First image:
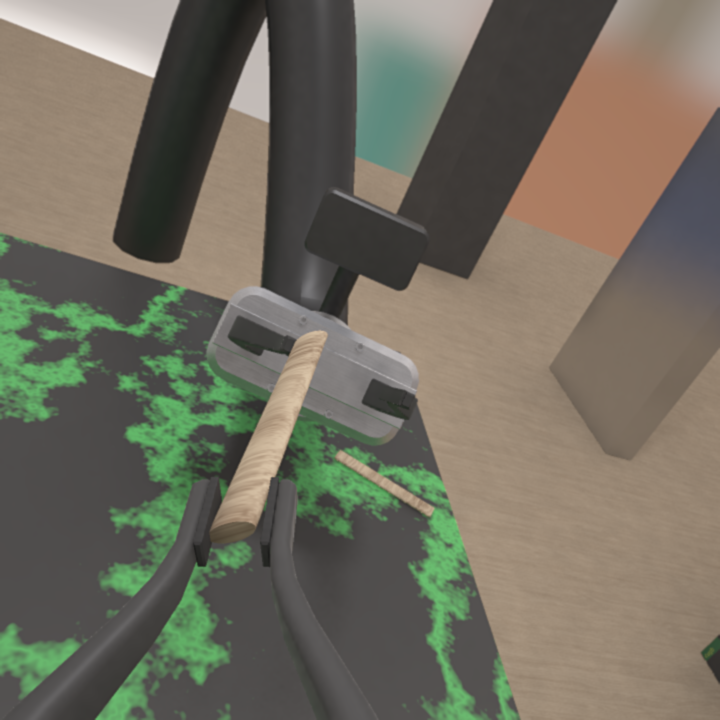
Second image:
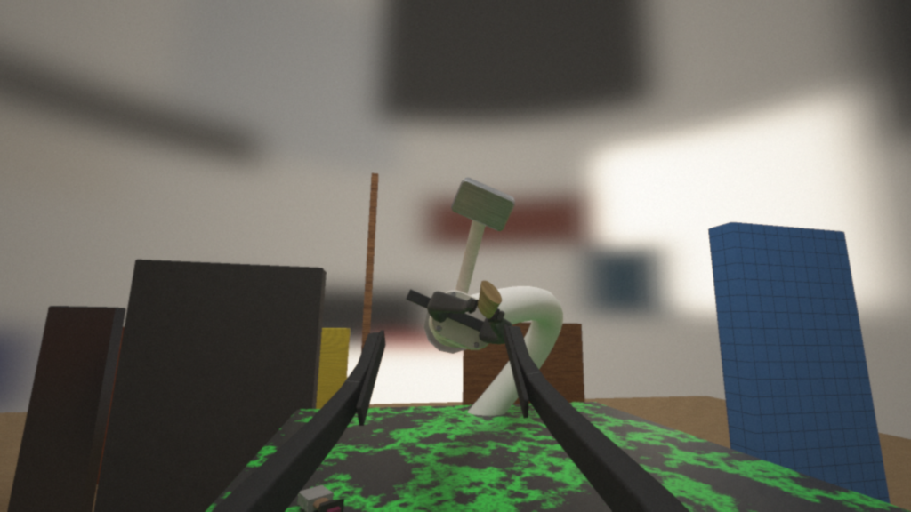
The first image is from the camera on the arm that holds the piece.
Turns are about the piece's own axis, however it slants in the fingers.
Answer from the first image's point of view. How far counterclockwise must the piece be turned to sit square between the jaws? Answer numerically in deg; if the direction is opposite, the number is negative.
-26.9
